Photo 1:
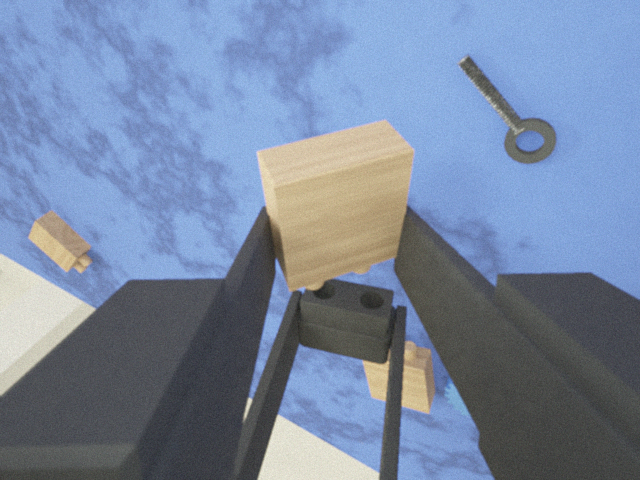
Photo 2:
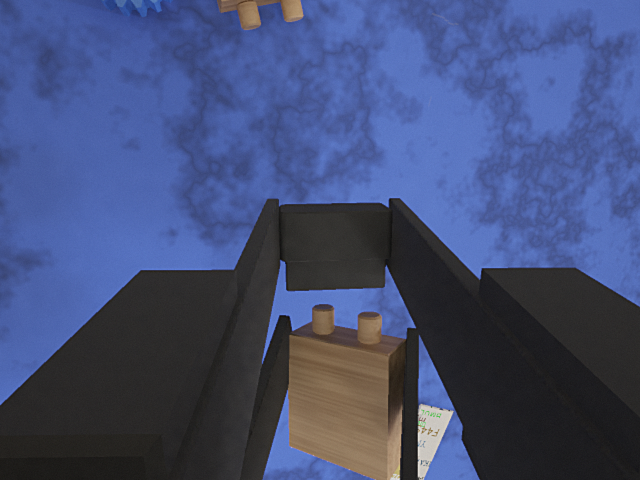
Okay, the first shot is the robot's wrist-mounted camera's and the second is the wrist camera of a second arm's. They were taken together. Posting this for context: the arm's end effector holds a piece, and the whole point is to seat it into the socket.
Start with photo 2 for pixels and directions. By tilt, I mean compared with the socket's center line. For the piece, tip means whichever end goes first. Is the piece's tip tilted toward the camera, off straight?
No.
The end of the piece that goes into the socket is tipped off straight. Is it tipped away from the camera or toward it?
away
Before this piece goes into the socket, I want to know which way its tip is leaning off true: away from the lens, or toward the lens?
Away from the lens
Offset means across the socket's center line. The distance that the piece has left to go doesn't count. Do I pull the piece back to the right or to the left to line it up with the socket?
left
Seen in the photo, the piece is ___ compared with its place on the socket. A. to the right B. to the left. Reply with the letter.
A
